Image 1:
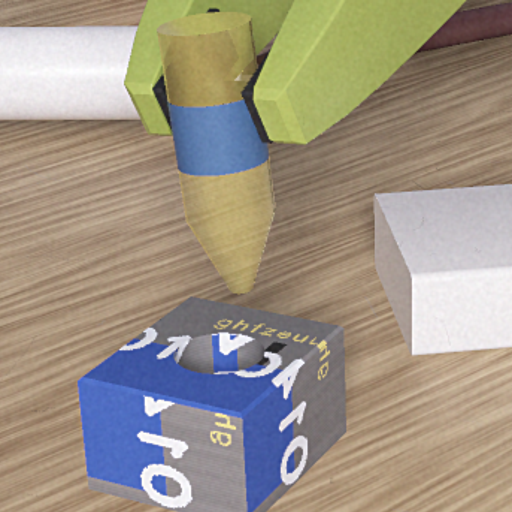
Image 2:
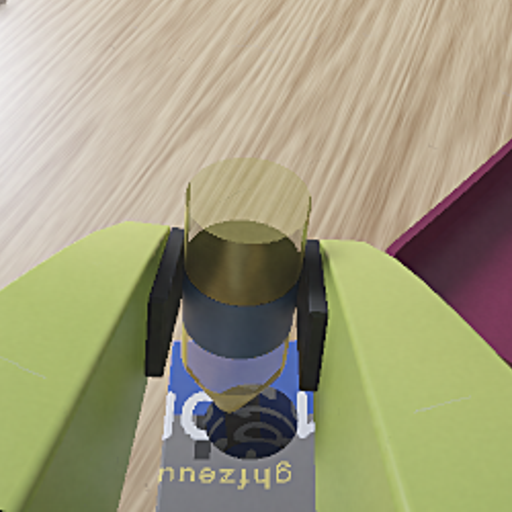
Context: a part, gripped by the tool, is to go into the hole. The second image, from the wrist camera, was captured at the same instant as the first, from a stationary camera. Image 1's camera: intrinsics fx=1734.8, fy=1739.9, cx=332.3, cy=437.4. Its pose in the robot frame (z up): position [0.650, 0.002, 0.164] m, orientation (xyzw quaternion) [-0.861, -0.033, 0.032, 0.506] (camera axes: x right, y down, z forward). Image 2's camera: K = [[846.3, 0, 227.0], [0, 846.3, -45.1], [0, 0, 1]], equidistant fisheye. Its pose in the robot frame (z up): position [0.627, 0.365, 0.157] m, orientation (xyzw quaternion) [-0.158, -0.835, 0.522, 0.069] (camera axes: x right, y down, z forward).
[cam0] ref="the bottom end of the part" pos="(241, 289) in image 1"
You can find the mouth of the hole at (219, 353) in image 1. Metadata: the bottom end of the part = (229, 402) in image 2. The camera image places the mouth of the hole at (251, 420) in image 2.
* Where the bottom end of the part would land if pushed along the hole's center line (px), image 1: (244, 348)
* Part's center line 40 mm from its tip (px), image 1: (210, 71)
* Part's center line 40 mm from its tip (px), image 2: (244, 242)

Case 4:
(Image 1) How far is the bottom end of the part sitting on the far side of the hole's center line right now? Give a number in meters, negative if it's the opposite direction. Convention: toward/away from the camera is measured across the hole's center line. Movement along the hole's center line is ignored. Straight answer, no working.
0.0014
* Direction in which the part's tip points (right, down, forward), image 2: [-0.05, 0.89, 0.45]
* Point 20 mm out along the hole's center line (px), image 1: (213, 252)
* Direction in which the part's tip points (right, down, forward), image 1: [0.11, 0.89, 0.44]

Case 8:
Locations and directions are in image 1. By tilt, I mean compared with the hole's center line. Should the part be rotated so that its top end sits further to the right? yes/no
yes

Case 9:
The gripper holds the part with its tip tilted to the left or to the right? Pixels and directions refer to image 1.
The tip is tilted to the right.
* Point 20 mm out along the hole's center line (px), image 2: (247, 357)
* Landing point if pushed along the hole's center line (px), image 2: (232, 437)

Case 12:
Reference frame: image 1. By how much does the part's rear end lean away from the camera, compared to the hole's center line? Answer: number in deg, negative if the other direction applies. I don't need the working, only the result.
3

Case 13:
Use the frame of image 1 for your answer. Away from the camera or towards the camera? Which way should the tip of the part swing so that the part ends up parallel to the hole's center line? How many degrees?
Away, 3°

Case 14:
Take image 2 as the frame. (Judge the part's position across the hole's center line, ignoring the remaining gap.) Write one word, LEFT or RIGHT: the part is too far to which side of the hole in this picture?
LEFT

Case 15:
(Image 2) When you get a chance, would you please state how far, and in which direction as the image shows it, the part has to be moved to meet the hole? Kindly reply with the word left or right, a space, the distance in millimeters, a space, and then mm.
right 3.6 mm
